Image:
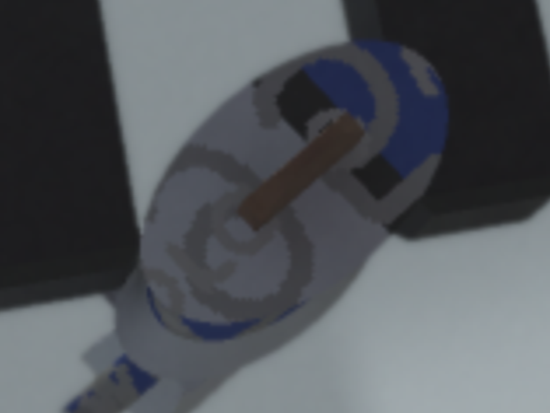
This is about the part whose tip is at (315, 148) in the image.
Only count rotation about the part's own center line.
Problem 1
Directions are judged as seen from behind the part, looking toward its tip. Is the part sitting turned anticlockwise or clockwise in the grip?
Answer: Clockwise
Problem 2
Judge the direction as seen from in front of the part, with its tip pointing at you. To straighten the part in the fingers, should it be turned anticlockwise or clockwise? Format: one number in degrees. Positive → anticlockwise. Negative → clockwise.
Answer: -32
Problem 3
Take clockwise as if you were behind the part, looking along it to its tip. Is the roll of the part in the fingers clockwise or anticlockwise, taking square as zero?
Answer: Clockwise
